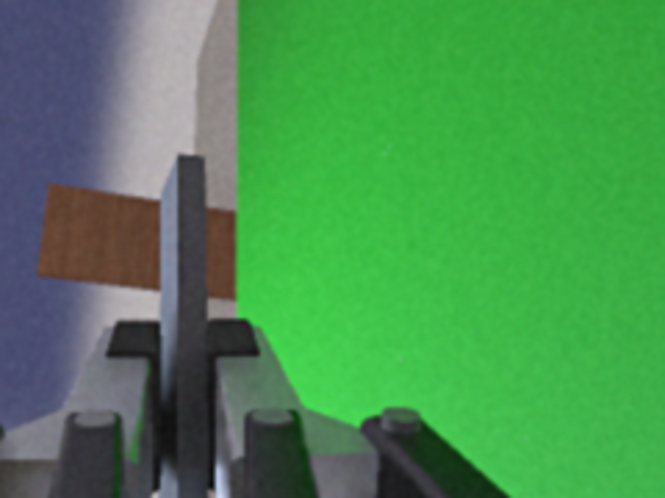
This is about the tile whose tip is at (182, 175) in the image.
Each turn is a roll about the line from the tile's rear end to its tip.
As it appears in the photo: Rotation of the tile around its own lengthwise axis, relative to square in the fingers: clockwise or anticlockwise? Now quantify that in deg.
clockwise, 11.9°
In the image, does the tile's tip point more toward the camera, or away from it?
away
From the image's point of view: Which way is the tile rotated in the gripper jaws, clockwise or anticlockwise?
clockwise
